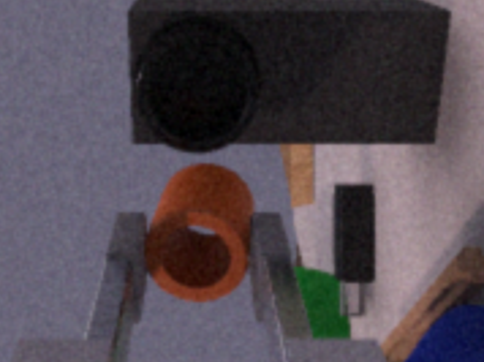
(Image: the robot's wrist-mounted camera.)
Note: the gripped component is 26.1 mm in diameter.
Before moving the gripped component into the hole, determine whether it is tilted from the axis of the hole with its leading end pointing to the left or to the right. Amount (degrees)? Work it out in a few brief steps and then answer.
Leading end at [207, 206]
20 mm back along its center line: [199, 239]
If it were straight, that would be at [208, 236]
The difference has a component of 9.1 px to the left
At about 3.94 px/mm, that's 9.1 / 3.94 = 2.3 mm
Its tail end leans asin(2.3 / 20) = 7° that way, so its leading end points to the right
So: Right, 7°
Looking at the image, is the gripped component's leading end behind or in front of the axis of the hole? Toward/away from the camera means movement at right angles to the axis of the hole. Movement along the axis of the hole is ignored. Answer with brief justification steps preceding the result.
Leading end at [207, 206], hole at [197, 95]
Gap along the axis ≈ 8.7 mm
Pushed straight in, it lands at [207, 194]
Its miss has a component of 99.1 px away from the viewer
Scale that way ≈ 3.36 px/mm
Offset = 99.1 / 3.36 = 29.5 mm
So: Behind
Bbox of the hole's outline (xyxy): [148, 46, 246, 142]
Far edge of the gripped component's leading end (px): [208, 247]
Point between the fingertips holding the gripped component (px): [198, 244]
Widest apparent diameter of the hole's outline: 99 px
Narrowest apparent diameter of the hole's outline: 97 px
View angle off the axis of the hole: 14°
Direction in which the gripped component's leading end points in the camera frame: [0.11, -0.39, 0.91]
